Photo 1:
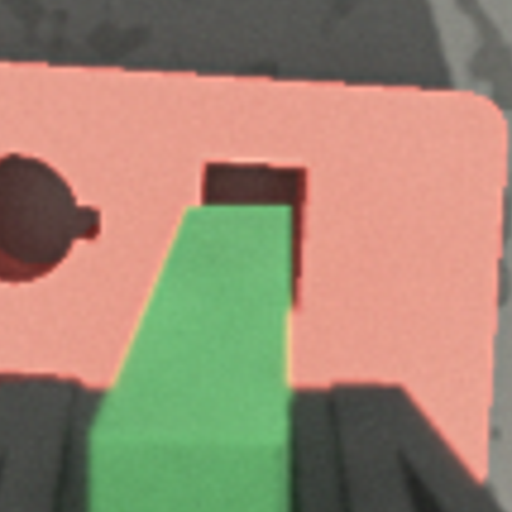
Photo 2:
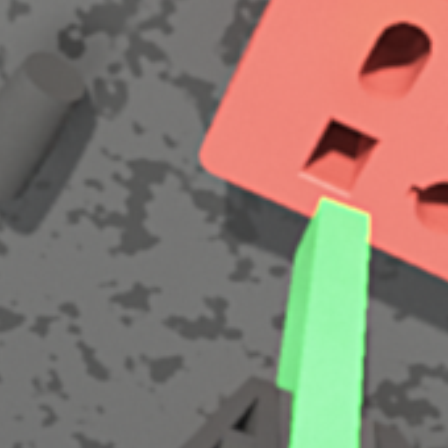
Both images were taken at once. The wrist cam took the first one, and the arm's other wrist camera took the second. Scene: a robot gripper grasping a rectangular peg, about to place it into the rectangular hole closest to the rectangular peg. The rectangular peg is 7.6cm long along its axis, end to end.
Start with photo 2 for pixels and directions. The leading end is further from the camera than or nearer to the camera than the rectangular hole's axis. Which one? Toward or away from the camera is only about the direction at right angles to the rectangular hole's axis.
nearer

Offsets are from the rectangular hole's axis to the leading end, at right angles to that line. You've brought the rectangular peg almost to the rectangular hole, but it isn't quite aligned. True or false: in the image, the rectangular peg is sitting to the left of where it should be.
False

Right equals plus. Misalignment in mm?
2 mm

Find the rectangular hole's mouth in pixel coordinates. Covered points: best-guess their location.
(339, 157)

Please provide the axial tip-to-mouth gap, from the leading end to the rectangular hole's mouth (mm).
29

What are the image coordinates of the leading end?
(332, 234)

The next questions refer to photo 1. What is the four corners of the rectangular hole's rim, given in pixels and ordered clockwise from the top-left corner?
(202, 159), (307, 166), (298, 308), (193, 301)

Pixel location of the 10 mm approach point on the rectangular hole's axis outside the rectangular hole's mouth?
(252, 241)

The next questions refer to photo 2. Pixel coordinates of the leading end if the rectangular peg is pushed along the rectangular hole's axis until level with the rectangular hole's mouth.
(350, 153)

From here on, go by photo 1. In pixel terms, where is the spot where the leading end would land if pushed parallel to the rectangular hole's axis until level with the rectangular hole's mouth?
(235, 252)

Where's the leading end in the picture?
(238, 277)

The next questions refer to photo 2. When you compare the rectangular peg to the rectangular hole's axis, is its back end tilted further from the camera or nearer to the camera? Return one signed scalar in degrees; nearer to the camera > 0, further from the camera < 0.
5

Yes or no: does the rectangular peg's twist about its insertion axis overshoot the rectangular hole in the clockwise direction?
No

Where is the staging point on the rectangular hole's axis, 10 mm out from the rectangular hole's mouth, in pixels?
(333, 183)

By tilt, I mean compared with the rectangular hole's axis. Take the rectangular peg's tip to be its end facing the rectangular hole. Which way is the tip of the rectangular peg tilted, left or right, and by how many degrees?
Left, 3 degrees

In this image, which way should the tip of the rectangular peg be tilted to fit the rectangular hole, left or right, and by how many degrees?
Right, 3 degrees

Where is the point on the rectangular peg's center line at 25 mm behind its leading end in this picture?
(324, 312)

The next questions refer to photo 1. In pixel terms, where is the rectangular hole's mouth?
(250, 234)

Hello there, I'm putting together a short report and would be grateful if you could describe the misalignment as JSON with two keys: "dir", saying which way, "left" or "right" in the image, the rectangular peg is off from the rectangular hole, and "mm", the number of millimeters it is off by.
{"dir": "left", "mm": 2}

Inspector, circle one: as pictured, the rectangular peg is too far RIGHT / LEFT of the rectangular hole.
Left
